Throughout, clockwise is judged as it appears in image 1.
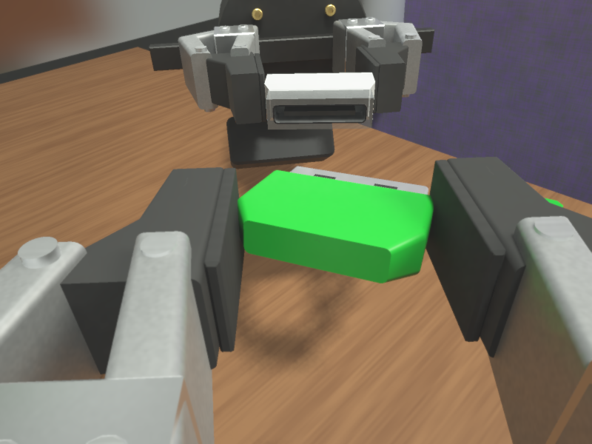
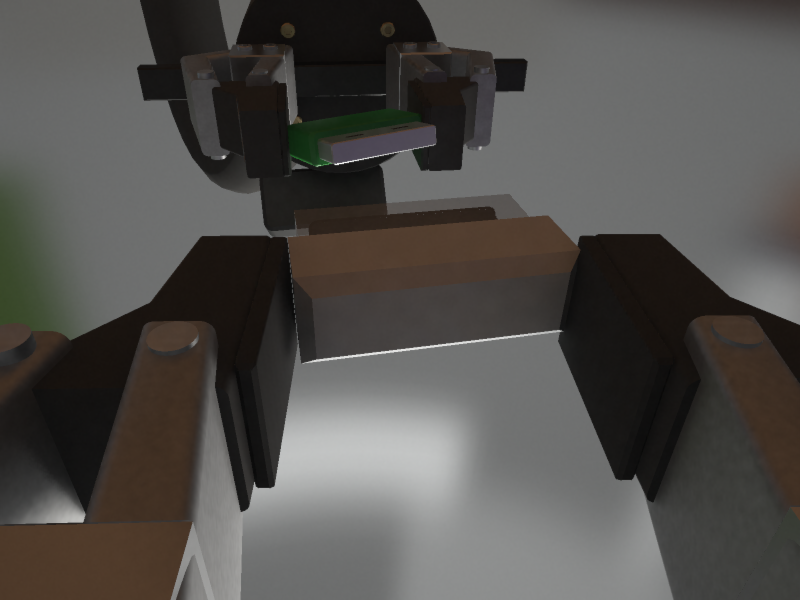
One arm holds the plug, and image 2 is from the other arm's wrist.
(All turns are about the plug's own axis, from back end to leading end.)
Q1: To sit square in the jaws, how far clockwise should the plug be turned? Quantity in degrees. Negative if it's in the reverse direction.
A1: -4
